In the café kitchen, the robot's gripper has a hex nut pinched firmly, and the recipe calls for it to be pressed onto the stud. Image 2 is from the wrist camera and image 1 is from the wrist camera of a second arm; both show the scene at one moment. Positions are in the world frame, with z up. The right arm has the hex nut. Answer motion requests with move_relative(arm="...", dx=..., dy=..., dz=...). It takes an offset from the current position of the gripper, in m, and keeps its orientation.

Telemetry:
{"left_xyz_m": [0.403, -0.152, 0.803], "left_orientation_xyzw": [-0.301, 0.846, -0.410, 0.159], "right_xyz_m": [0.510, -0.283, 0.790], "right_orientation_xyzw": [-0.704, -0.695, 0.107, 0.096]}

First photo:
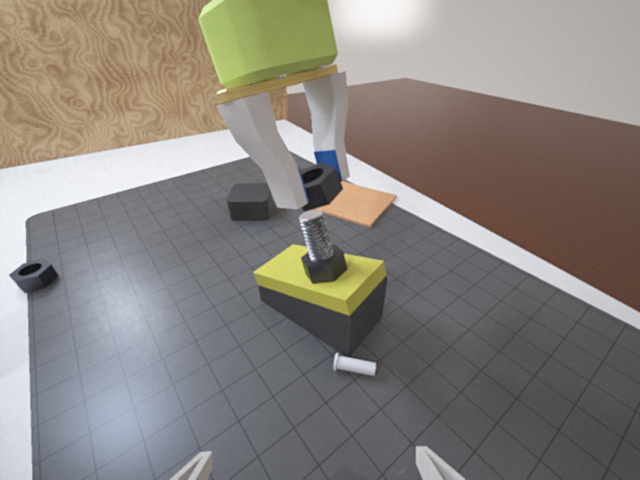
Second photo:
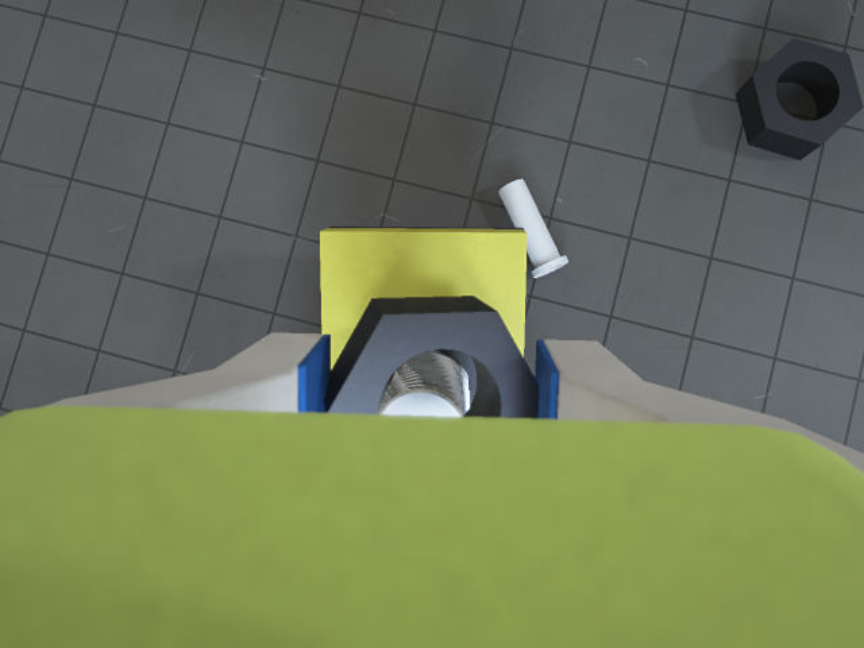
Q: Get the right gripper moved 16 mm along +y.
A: move_relative(arm="right", dx=0.000, dy=0.016, dz=0.000)
